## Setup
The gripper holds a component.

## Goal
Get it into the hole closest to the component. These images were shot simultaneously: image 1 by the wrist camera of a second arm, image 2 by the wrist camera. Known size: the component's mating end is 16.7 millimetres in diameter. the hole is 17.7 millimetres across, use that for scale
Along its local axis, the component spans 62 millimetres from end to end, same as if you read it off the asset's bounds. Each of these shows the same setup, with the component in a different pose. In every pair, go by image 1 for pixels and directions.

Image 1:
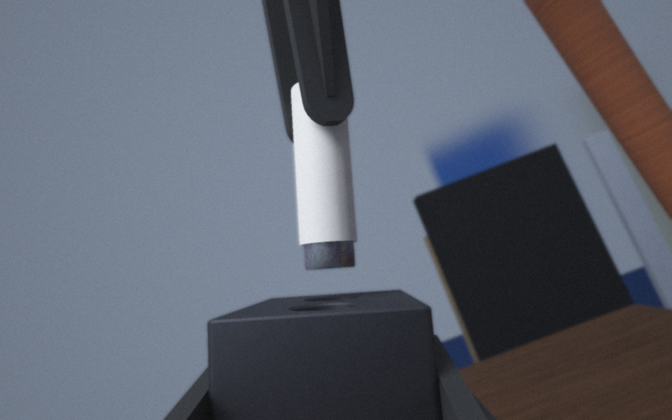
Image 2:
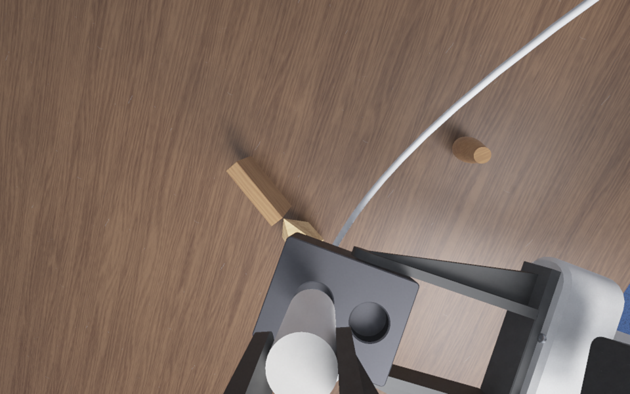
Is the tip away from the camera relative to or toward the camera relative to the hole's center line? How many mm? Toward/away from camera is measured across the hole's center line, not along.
0.0 mm
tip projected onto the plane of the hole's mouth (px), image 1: (332, 298)

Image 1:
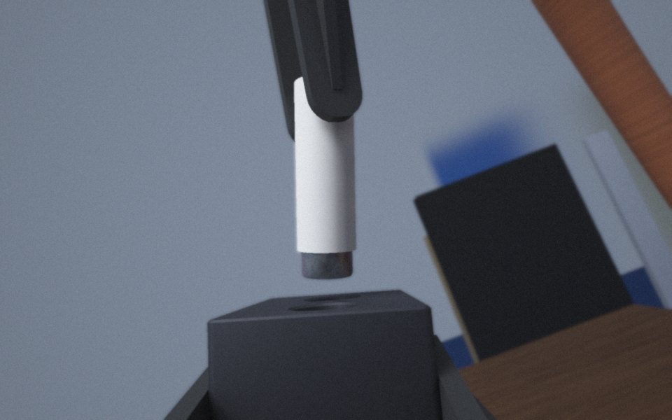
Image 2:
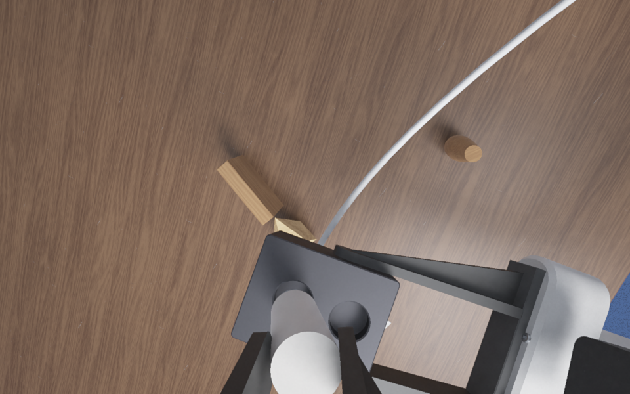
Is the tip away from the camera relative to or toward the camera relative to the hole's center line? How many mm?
toward, 1.3 mm
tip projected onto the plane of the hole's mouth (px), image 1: (328, 298)
